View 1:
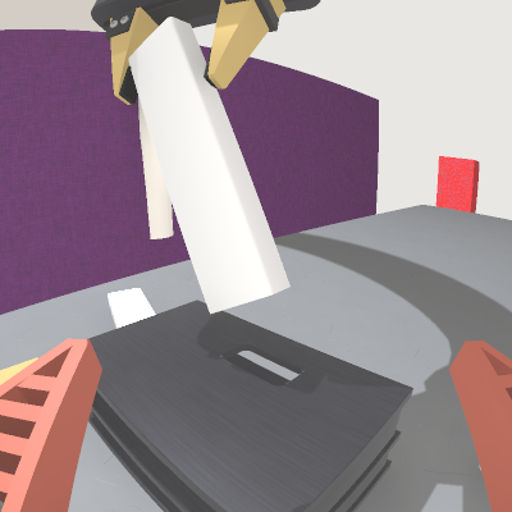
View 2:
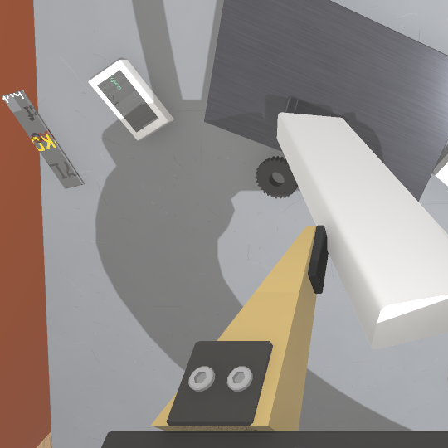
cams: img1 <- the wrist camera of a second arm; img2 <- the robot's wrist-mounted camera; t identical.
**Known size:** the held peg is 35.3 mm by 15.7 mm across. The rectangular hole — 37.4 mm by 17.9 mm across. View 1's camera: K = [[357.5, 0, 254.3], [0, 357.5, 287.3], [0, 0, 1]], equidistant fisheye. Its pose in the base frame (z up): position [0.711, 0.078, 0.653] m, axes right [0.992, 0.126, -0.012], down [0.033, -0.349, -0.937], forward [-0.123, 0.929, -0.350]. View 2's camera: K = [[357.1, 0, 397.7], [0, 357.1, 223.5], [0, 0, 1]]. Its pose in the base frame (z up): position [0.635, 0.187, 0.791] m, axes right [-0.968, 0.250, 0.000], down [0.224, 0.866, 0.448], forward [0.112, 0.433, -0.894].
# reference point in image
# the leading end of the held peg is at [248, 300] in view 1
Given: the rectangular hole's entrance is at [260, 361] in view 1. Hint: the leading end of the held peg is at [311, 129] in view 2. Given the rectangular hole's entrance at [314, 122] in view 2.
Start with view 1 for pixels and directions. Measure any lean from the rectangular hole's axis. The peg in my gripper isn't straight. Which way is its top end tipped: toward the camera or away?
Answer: Away from the camera.

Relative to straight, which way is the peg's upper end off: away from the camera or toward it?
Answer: Its upper end is off away from the camera.

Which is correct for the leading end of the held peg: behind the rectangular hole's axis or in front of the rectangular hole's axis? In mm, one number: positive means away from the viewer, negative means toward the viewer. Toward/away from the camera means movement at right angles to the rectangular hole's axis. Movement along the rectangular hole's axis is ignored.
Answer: 0.0

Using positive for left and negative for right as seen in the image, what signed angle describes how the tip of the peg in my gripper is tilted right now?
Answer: -19°

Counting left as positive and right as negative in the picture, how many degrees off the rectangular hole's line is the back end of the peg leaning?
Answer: 19°

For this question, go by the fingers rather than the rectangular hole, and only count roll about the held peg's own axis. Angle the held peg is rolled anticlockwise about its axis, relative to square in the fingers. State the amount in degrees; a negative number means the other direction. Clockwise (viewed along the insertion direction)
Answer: -14

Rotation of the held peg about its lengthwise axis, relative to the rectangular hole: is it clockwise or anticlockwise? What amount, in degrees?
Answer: Anticlockwise, 11°

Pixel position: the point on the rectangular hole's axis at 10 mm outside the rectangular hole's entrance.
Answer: [260, 342]

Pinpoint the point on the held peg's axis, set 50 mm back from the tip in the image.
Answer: [209, 190]

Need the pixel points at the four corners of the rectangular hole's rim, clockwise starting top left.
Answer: [219, 354], [245, 341], [305, 368], [279, 386]

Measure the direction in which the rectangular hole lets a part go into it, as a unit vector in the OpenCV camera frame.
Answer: [0.01, 0.94, 0.35]

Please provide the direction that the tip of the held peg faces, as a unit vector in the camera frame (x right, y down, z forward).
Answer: [0.34, 0.94, 0.02]

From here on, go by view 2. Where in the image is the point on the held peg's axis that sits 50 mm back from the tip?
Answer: [338, 170]

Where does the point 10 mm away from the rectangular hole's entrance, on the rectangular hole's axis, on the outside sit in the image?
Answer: [311, 125]

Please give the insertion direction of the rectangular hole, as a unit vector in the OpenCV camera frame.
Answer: [0.00, -0.45, 0.89]

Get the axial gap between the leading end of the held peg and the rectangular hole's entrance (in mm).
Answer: 29.9 mm

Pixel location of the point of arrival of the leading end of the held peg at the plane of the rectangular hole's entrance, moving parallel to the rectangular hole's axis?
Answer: [321, 119]

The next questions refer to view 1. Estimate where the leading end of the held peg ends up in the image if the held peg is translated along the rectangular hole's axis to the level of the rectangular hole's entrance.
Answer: [250, 361]

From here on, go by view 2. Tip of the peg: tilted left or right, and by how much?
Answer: Left by 25°

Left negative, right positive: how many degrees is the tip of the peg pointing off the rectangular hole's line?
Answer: -25°
